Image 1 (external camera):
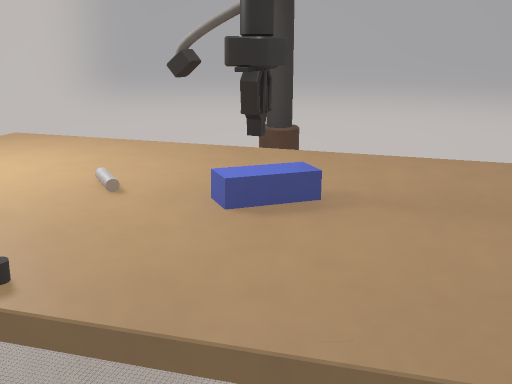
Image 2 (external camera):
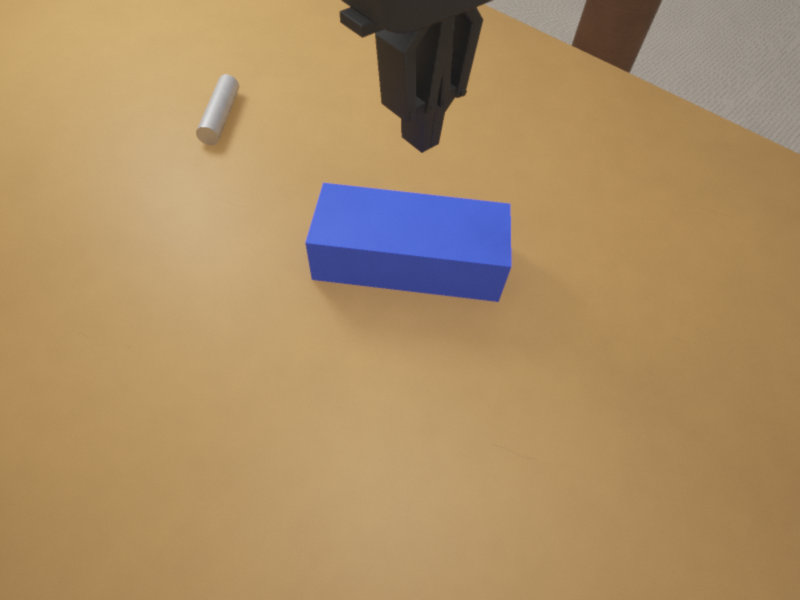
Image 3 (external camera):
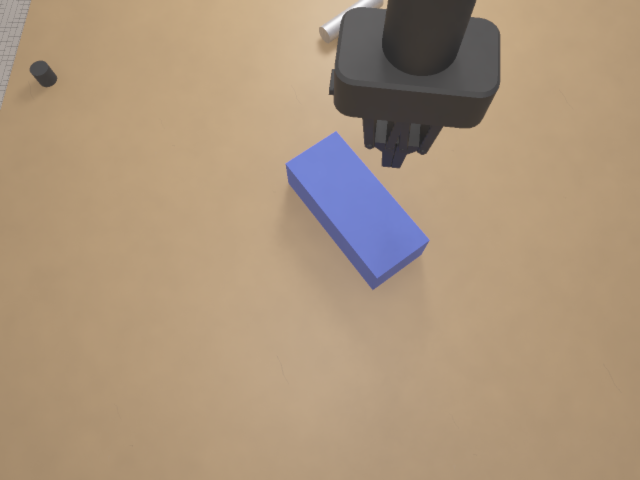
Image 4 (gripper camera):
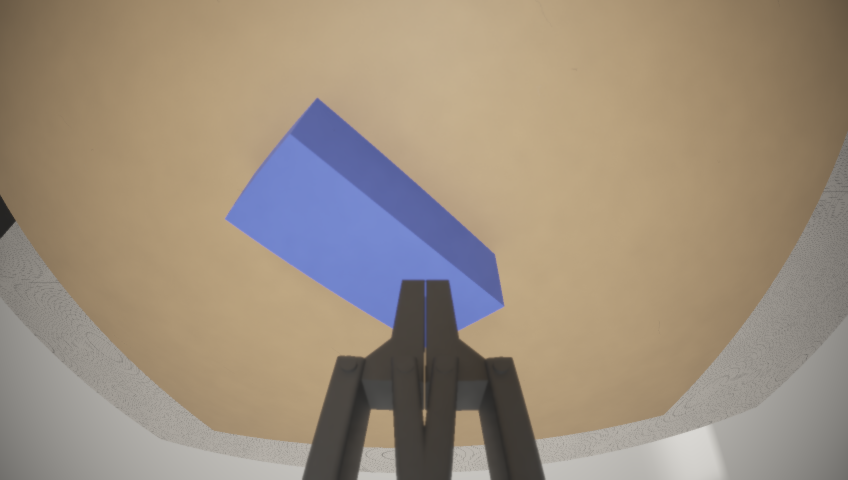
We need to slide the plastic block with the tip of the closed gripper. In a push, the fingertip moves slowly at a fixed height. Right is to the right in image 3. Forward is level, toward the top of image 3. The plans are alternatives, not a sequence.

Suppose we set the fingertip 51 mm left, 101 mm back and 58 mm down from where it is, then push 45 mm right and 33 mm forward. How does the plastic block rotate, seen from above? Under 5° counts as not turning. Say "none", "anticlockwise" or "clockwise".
anticlockwise

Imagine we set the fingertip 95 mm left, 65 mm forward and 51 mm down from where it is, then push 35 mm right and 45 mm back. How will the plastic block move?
It slides along with almost no turn.

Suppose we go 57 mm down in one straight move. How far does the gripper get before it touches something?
About 41 mm

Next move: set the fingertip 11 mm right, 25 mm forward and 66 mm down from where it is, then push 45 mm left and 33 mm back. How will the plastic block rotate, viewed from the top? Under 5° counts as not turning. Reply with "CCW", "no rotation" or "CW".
CCW

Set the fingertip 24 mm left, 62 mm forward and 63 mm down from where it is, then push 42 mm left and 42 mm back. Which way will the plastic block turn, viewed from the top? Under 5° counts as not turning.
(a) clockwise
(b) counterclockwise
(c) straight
b

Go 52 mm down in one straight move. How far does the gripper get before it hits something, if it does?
About 41 mm

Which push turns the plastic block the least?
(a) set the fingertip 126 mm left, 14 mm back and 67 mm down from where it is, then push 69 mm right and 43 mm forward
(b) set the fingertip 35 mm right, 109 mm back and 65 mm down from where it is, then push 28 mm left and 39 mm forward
(b)

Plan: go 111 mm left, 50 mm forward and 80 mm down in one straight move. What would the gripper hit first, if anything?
The plastic block
